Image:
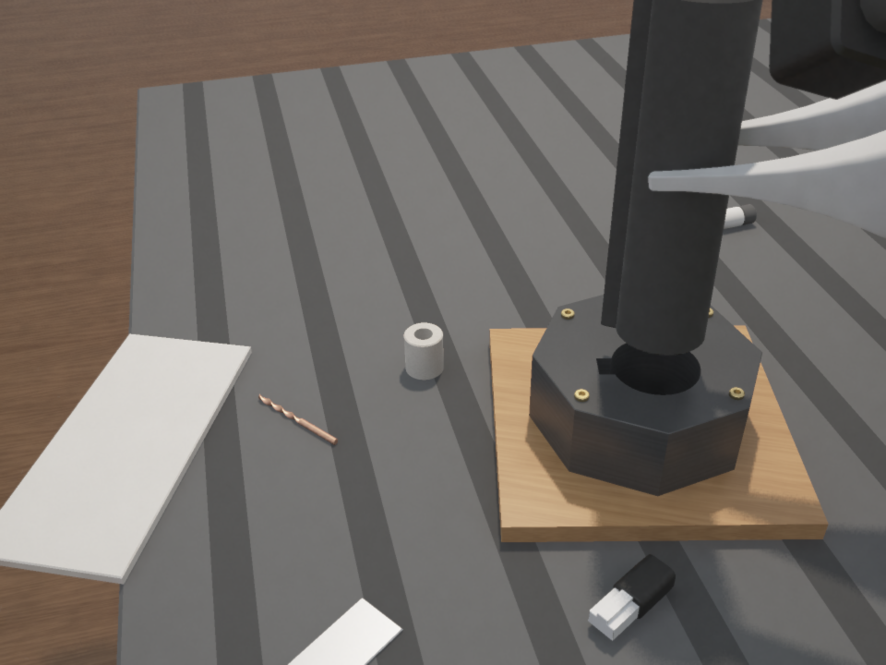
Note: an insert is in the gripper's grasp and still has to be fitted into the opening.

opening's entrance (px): [655, 365]
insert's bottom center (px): [659, 333]
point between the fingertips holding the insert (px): [662, 158]
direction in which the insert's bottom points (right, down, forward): [0.00, 0.85, 0.53]
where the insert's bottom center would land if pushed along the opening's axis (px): [654, 363]
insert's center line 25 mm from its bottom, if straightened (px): [667, 283]
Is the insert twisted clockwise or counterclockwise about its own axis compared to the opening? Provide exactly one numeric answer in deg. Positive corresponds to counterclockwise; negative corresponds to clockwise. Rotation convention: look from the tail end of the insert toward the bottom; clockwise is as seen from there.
-24
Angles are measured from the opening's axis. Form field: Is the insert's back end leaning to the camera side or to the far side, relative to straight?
The back end leans 6° to the far side.
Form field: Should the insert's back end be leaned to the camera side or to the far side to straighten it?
The back end should be leaned 6° to the camera side.
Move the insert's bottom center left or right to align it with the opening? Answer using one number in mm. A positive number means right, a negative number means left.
0.4
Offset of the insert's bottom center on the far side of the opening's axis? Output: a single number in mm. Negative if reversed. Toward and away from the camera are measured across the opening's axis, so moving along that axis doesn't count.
1.1
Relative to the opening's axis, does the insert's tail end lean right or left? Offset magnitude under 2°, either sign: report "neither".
neither
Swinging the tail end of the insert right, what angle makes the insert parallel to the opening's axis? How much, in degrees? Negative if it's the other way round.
1
